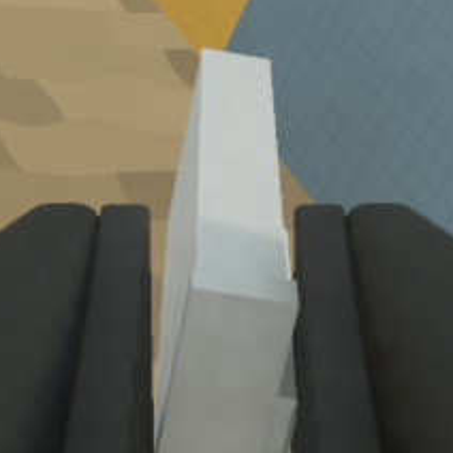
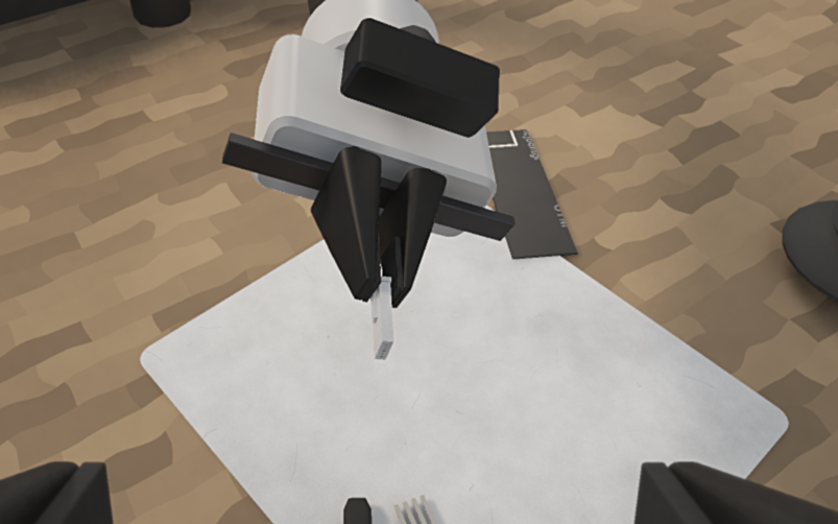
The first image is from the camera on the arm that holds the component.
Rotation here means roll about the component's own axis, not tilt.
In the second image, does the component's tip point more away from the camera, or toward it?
toward
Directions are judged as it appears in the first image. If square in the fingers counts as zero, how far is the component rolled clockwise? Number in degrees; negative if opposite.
+11
